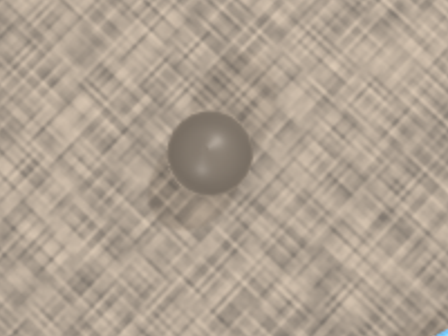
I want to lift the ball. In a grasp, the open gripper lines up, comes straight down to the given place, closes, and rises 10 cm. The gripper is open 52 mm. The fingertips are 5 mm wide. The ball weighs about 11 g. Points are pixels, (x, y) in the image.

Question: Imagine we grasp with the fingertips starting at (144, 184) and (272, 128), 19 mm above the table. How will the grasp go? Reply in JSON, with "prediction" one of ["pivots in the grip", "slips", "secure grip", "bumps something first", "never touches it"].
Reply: {"prediction": "secure grip"}
